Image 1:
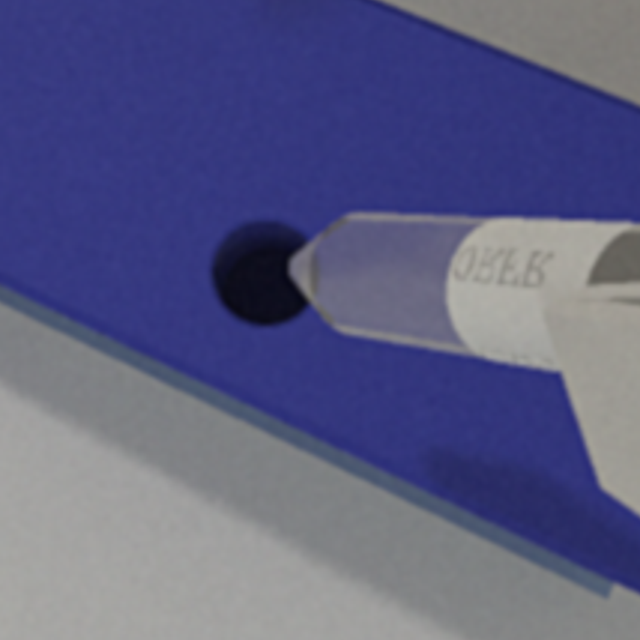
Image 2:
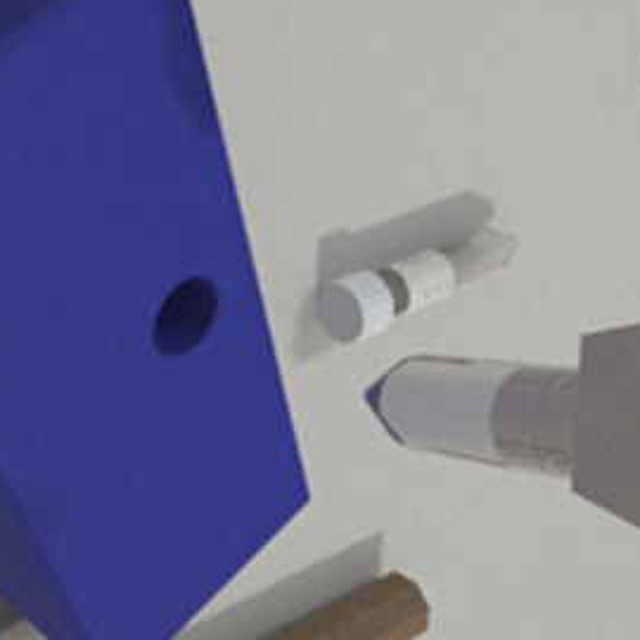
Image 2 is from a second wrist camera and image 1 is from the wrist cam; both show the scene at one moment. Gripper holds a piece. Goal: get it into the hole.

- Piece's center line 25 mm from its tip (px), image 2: (550, 421)
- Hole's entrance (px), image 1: (265, 272)
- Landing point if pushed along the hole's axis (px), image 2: (185, 289)
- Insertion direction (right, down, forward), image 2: [-0.66, -0.40, 0.64]
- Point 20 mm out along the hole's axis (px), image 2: (323, 397)
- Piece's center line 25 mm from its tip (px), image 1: (524, 291)
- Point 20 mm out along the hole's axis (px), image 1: (260, 246)
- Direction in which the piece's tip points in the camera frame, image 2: [-0.35, -0.01, 0.94]
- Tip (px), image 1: (301, 267)
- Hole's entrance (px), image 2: (187, 318)
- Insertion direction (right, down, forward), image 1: [0.20, 0.15, 0.97]
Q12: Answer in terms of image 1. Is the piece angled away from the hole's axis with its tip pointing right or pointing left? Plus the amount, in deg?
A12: Left, 32°
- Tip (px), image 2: (373, 395)
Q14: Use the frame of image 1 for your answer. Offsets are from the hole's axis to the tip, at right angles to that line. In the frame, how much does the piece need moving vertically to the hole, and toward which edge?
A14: 2 mm, toward the top edge
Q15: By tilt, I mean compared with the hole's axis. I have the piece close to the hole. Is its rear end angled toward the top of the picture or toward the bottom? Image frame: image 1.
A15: Bottom
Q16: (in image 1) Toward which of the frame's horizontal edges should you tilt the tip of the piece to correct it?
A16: Toward the bottom edge
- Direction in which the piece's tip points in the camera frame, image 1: [-0.35, -0.01, 0.94]
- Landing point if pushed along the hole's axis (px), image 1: (301, 298)
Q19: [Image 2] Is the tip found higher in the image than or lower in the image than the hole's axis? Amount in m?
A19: Higher, 0.003 m
